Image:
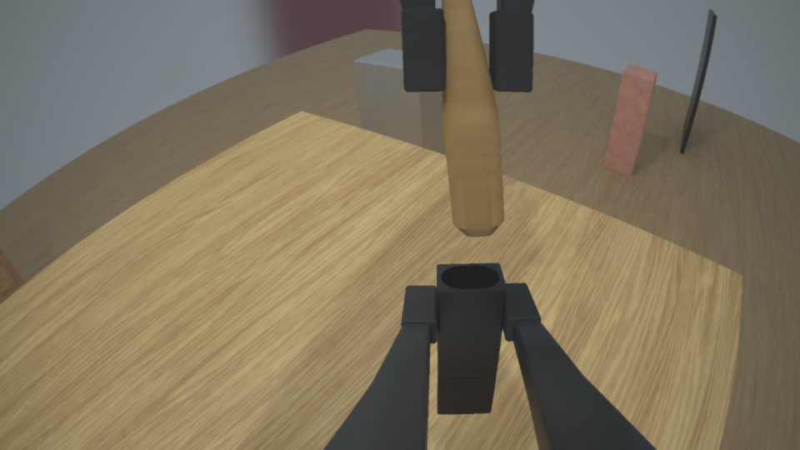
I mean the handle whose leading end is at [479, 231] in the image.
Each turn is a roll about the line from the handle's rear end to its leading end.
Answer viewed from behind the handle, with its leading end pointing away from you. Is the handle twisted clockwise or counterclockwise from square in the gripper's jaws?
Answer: Clockwise
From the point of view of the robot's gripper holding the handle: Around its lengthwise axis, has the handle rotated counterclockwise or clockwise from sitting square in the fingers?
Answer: Clockwise
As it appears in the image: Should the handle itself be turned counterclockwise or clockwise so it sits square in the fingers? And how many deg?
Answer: 9.3° counterclockwise
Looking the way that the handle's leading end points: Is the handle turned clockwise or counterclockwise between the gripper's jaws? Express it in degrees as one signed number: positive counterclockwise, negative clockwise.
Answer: -9.3
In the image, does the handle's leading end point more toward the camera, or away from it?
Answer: Away
